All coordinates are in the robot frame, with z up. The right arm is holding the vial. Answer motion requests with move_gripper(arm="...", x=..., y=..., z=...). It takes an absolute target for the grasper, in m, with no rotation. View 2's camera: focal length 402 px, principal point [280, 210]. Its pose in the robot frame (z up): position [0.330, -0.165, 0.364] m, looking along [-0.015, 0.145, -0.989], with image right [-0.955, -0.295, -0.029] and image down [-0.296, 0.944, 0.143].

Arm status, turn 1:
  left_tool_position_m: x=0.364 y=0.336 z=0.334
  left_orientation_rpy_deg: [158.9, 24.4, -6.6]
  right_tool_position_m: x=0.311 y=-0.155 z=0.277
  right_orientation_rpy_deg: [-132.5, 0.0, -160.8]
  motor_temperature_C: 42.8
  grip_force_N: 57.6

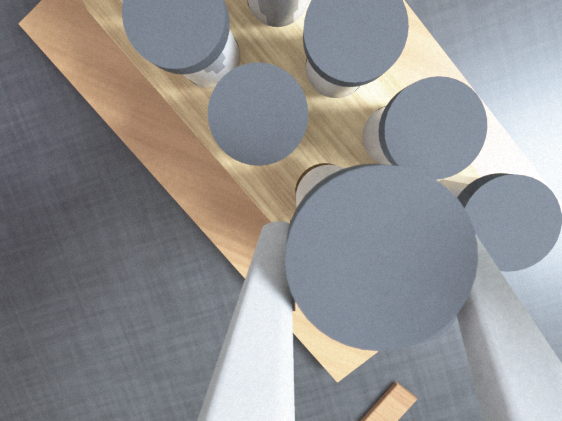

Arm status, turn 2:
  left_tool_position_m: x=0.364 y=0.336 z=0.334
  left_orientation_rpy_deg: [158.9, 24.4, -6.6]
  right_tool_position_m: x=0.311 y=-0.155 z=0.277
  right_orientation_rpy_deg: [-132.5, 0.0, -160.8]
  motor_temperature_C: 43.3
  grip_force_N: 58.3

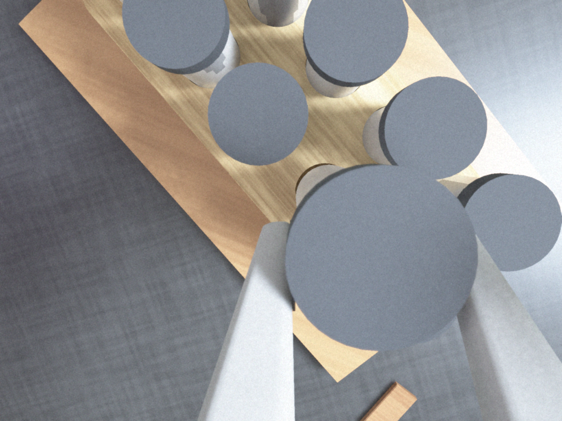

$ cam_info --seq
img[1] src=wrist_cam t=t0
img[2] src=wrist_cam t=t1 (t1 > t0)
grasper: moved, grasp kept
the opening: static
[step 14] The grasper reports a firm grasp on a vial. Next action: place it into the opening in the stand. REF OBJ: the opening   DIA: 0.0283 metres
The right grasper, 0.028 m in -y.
move_gripper(arm="right", x=0.311, y=-0.183, z=0.277)
